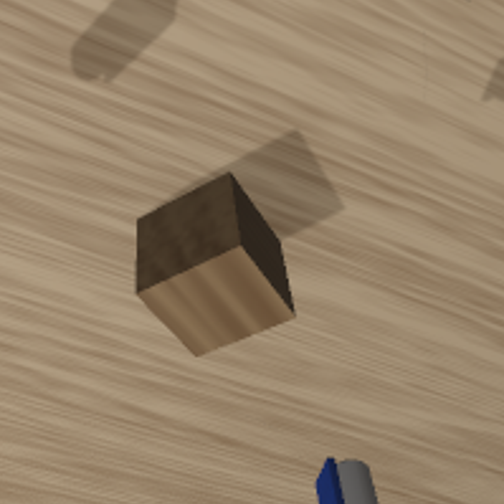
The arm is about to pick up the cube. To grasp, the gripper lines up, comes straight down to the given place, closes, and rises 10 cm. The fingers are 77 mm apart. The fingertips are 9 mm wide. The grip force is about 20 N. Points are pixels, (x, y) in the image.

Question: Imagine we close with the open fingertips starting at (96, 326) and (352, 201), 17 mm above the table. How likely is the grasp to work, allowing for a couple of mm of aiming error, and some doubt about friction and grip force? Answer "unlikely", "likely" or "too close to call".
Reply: likely
